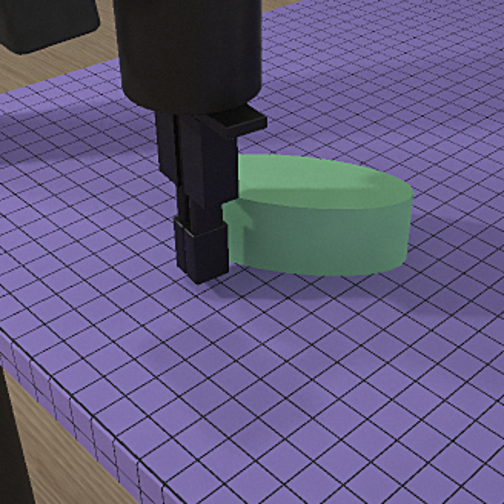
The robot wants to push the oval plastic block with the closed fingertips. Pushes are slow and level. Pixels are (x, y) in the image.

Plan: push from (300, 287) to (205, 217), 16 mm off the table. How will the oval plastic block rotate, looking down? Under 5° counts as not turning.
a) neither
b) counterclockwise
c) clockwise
c
